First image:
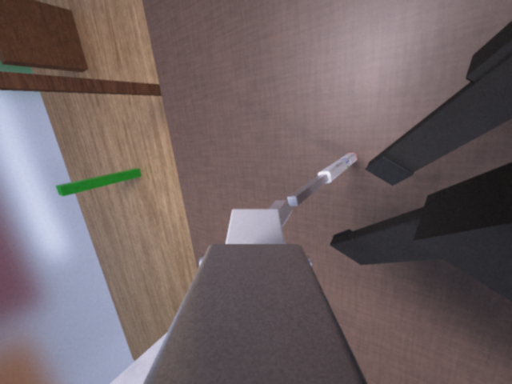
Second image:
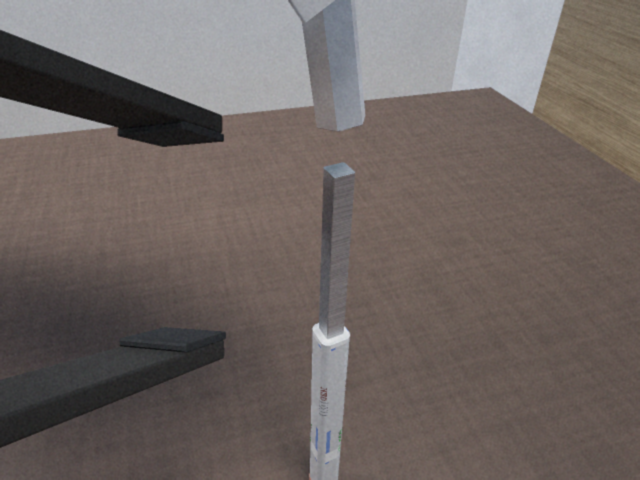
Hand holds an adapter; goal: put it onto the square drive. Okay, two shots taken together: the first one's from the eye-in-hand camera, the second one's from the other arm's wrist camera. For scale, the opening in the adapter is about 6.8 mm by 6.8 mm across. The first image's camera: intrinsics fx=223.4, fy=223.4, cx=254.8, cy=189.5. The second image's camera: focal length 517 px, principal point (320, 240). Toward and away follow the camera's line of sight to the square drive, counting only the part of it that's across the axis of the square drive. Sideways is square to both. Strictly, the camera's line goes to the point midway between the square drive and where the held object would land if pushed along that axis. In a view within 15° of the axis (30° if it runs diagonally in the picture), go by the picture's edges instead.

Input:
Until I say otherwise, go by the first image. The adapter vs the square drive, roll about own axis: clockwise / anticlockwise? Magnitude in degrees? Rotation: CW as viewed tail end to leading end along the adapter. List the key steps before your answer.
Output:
Across its leading end, its midline runs from (273, 208) to (292, 209)
Matched to the square drive, that would run from (273, 209) to (292, 207)
So it's rolled about 7° clockwise
=> 7° clockwise

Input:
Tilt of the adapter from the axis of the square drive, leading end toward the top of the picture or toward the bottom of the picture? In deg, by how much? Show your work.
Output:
Leading end at (282, 208)
10 mm back along its center line: (276, 217)
If it were straight, that would be at (273, 214)
The difference has a component of 3.2 px toward the bottom of the picture
At about 1.83 px/mm, that's 3.2 / 1.83 = 1.7 mm
Its tail end leans asin(1.7 / 10) = 10° that way, so its leading end points toward the top of the picture
=> 10° up
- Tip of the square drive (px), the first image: (292, 201)
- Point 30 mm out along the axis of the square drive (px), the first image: (267, 219)
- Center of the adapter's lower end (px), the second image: (341, 122)
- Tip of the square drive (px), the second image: (339, 169)
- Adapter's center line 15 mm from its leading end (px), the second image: (334, 59)
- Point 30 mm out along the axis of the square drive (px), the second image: (345, 53)
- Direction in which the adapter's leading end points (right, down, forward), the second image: [0.13, 0.84, 0.53]
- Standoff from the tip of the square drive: 13.3 mm
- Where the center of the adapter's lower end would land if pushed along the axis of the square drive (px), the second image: (339, 170)
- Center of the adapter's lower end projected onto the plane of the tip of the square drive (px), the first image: (292, 201)
